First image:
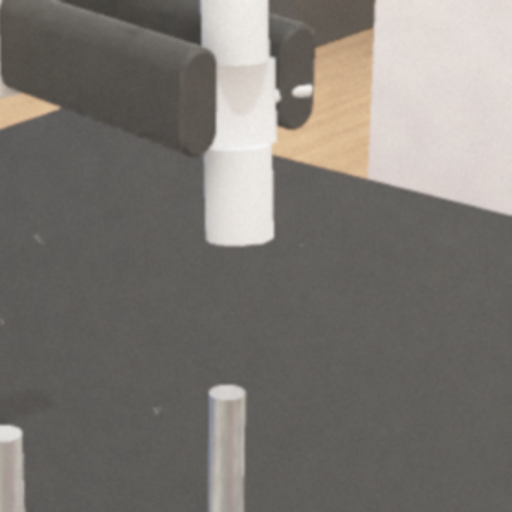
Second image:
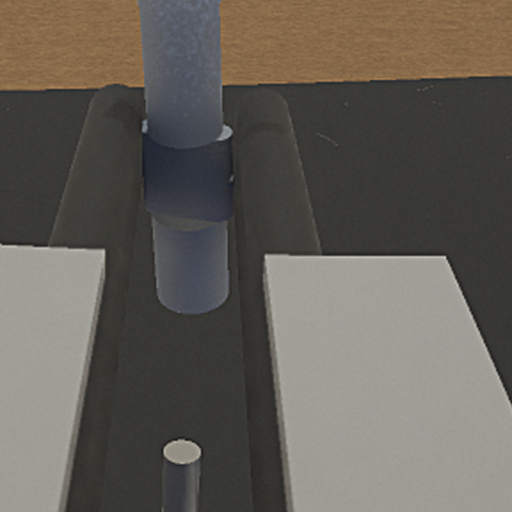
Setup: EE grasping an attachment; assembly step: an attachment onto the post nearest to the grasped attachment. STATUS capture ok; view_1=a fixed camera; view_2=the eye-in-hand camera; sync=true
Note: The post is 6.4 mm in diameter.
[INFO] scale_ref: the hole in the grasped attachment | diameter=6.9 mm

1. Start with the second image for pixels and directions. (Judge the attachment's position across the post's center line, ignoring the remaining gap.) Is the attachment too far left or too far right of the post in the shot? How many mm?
Right, 0.8 mm
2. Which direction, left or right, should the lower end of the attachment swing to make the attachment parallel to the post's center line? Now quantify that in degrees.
left, 4°
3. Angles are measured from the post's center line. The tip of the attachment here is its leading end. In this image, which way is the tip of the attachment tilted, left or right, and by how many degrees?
Right, 4 degrees
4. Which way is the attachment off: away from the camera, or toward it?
away
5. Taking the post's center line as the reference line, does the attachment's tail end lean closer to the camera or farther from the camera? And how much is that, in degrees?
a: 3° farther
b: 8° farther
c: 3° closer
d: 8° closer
d
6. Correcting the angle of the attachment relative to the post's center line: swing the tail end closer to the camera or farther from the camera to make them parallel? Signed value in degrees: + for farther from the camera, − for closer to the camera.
8
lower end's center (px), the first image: x=239, y=239
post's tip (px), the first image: x=227, y=392
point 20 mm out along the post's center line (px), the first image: x=228, y=289
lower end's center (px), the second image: x=192, y=292
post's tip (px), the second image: x=182, y=451
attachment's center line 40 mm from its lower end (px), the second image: x=182, y=69
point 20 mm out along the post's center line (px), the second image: x=185, y=359
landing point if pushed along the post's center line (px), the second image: x=187, y=438
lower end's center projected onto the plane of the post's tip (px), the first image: x=236, y=400
